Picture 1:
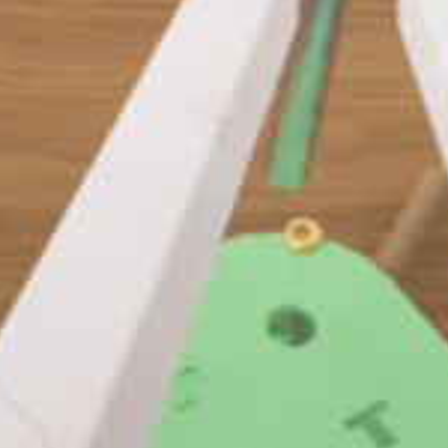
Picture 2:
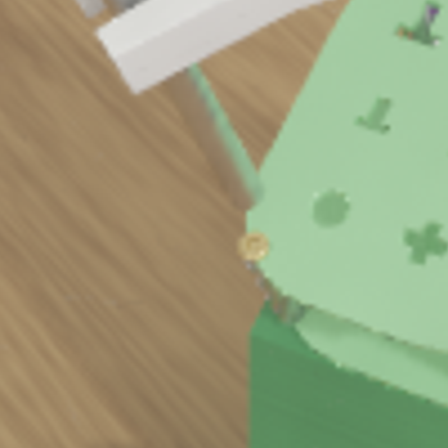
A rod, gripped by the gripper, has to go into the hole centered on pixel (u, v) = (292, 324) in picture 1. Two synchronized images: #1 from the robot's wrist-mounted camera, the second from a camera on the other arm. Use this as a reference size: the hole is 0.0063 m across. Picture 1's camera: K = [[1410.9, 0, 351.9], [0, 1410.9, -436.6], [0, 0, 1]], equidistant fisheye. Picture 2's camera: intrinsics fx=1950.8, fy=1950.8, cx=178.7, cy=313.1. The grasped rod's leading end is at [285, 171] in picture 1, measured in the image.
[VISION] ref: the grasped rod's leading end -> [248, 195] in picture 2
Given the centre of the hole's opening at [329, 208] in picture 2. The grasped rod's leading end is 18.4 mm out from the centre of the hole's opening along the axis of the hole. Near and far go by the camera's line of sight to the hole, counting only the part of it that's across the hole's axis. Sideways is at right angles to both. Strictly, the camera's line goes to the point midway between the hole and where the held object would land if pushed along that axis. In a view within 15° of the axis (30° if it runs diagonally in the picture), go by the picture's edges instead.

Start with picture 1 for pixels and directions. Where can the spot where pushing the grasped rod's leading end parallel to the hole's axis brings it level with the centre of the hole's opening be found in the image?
[289, 257]
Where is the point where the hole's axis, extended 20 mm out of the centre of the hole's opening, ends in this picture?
[288, 234]
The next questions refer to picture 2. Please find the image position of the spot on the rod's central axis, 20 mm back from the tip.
[205, 119]
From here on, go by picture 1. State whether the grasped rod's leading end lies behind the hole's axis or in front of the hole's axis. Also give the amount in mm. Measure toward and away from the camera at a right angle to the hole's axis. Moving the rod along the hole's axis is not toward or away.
10.3 mm behind
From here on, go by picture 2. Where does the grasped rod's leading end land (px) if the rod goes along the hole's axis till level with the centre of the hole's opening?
[276, 245]
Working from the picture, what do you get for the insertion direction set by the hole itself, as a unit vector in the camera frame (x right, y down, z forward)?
[0.27, 0.38, 0.89]
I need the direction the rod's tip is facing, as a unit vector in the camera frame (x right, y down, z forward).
[0.33, 0.49, 0.81]
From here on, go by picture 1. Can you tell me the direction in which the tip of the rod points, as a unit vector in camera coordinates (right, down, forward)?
[-0.16, 0.87, 0.46]
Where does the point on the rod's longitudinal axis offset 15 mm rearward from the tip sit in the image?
[302, 91]
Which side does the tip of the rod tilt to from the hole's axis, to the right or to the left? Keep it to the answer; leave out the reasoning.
left
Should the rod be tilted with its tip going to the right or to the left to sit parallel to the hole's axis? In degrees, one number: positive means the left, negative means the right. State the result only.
-9
